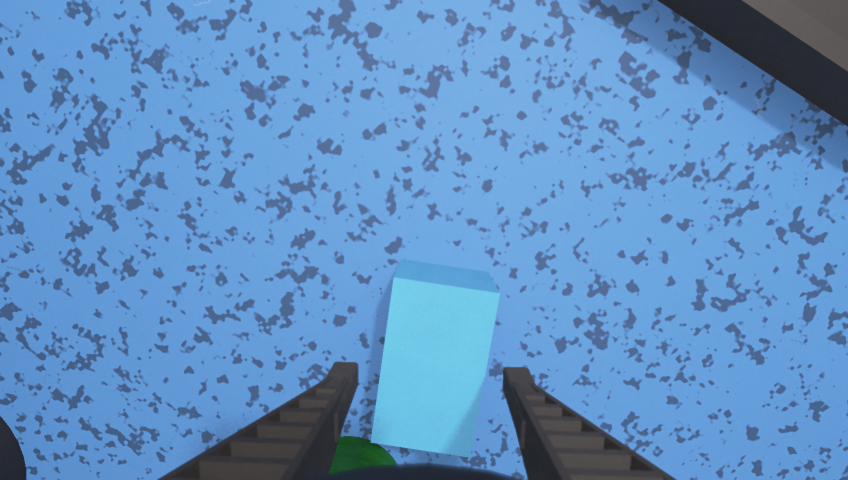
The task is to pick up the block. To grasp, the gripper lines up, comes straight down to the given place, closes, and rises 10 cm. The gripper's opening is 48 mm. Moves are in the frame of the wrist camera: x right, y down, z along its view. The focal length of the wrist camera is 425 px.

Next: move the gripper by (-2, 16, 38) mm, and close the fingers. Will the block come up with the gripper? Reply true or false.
true
